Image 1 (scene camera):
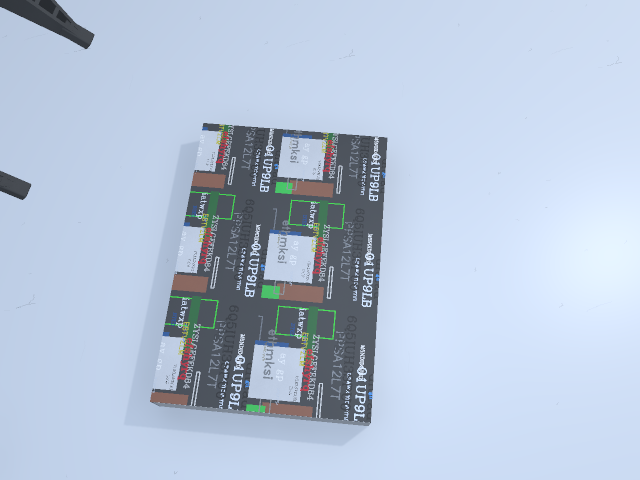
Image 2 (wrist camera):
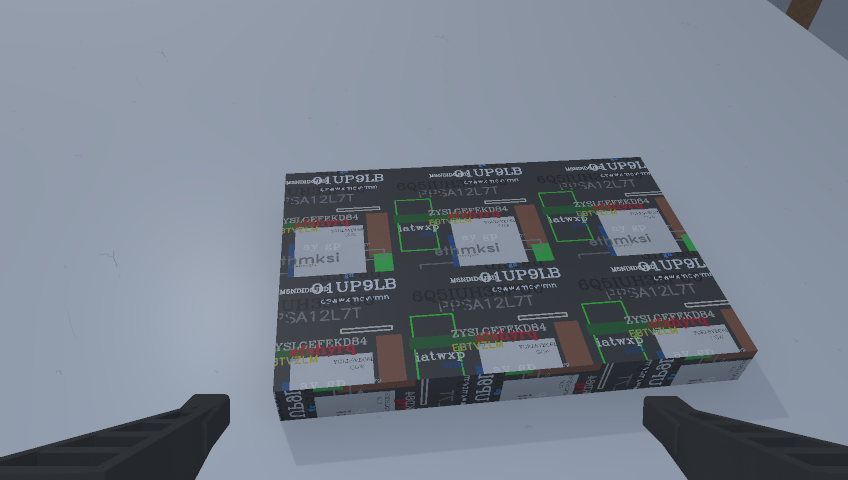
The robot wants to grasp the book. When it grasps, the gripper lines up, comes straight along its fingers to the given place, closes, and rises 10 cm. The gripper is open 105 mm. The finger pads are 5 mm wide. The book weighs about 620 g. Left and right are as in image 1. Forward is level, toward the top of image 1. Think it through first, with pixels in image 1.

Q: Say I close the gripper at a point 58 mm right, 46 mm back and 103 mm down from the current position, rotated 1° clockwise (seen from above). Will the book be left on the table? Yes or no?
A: Open fingertips: (158, 305) and (199, 180)
Their height above the table: 10 mm
Way in: a finger hits the book at (198, 167).
Answer: Yes
